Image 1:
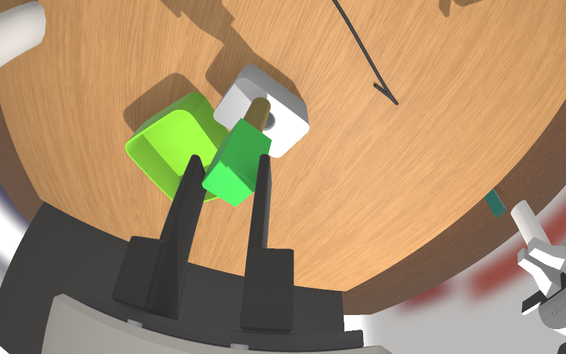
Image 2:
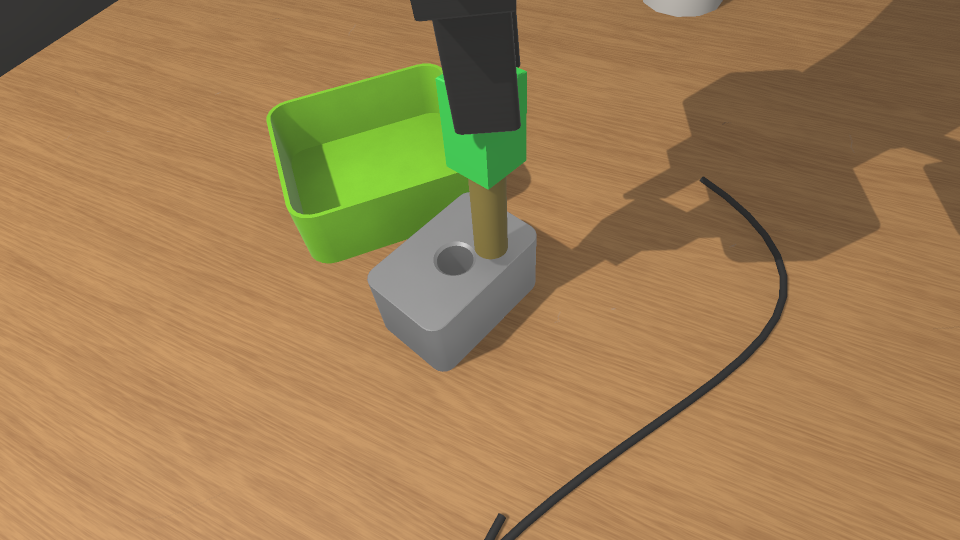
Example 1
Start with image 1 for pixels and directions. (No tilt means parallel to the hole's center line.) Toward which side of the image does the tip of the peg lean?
Right

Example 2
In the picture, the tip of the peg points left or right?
right

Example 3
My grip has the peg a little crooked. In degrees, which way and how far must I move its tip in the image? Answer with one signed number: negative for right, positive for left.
5°

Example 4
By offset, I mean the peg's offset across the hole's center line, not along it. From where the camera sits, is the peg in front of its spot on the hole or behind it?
in front

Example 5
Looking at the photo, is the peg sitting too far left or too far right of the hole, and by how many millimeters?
Too far left, 4.3 mm

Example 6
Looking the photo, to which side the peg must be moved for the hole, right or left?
Right
